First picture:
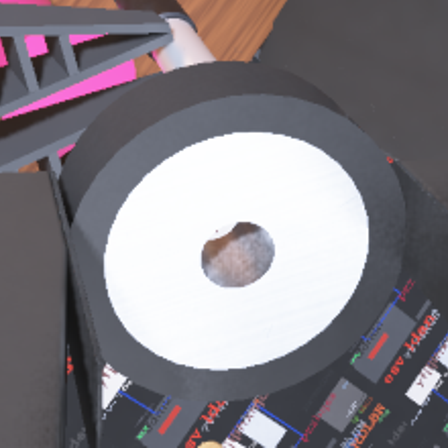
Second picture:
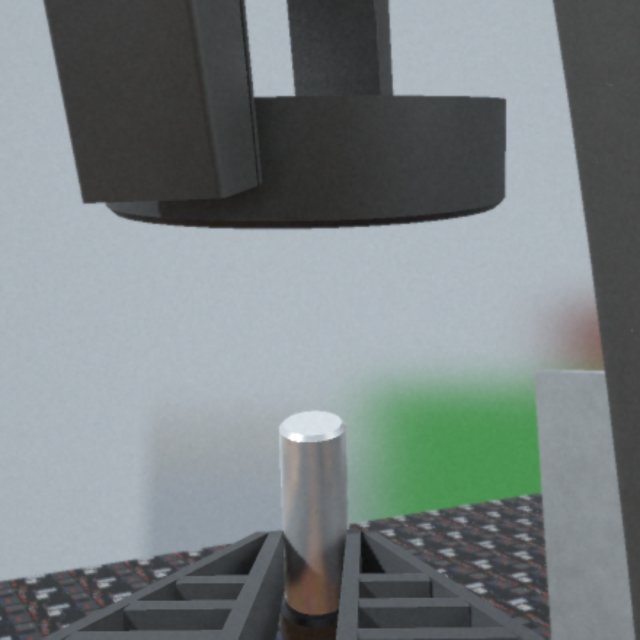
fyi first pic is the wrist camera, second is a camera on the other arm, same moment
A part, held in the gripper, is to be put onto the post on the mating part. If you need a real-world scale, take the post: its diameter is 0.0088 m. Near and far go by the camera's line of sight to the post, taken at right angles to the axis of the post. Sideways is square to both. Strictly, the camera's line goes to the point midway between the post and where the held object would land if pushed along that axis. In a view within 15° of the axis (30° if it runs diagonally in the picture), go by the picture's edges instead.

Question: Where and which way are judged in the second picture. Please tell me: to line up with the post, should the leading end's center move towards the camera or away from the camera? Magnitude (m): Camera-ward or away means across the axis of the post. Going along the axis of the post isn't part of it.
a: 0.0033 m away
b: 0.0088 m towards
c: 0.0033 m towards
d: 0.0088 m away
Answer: d
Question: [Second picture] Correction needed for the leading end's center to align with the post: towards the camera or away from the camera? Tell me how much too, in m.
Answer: 0.0088 m away
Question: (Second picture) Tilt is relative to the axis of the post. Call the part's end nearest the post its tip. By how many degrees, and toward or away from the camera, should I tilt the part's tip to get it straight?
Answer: 2 degrees, away from the camera.
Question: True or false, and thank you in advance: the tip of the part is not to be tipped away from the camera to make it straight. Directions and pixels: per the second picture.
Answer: False
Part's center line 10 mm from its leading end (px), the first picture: (234, 249)
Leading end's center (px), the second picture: (308, 203)
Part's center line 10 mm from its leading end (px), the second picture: (306, 115)
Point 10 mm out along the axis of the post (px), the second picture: (310, 349)
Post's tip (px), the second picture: (312, 422)
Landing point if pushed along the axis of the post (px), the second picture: (316, 453)
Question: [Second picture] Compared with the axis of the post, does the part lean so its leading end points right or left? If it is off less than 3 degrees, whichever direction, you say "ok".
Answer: ok
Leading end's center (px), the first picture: (209, 208)
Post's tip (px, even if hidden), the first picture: (208, 94)
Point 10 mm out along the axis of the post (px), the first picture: (226, 120)
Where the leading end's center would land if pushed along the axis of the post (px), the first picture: (158, 114)
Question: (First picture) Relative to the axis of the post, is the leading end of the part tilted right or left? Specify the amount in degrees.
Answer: 1 degree left
